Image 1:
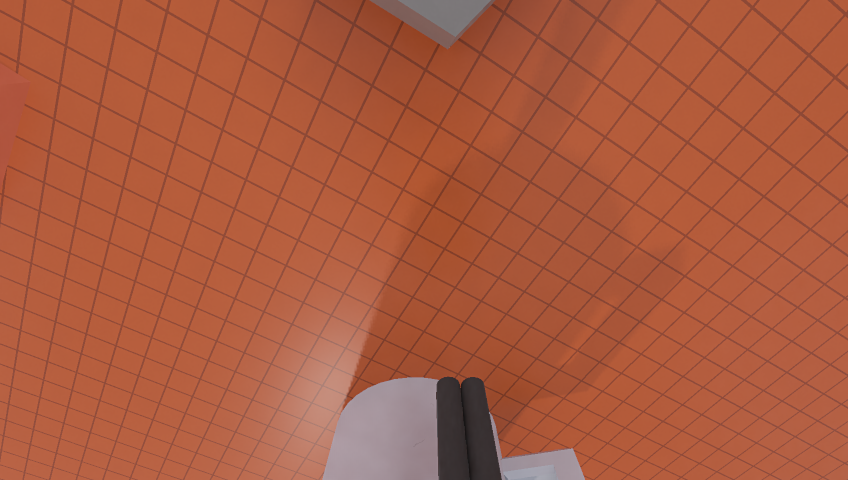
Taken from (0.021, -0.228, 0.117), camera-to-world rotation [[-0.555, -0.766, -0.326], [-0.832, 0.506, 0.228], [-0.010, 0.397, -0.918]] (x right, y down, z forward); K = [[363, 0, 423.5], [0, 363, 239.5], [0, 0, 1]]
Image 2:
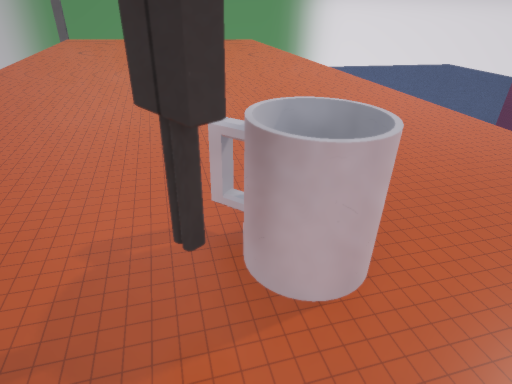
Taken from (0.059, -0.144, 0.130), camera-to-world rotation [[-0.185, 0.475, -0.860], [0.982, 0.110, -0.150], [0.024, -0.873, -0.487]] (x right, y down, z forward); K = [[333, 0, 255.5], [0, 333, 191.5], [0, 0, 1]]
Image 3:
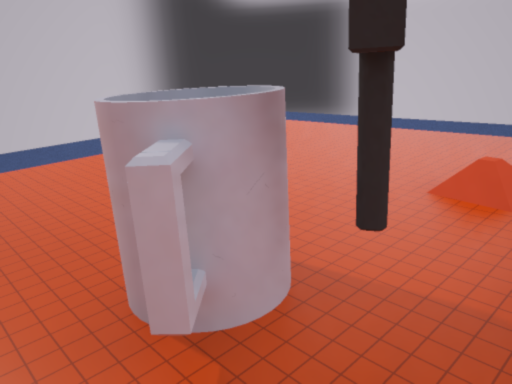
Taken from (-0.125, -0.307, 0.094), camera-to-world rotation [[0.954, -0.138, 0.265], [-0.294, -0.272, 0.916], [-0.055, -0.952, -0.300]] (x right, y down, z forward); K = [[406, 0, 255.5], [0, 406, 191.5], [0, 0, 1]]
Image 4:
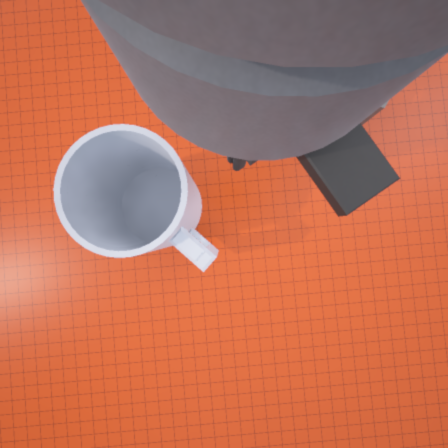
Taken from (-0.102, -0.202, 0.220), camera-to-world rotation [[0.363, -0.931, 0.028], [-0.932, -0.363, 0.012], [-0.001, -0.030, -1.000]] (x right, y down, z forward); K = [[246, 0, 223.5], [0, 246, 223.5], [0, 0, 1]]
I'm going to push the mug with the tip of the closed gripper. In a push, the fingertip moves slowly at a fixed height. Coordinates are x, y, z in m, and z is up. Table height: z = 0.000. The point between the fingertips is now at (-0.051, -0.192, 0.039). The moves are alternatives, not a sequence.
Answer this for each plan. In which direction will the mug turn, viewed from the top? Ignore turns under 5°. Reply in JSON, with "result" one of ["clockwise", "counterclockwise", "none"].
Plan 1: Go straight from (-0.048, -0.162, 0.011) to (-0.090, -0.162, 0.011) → {"result": "clockwise"}
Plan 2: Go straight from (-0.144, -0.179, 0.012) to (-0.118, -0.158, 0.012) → {"result": "none"}
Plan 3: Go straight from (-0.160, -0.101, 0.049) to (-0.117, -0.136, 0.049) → {"result": "none"}
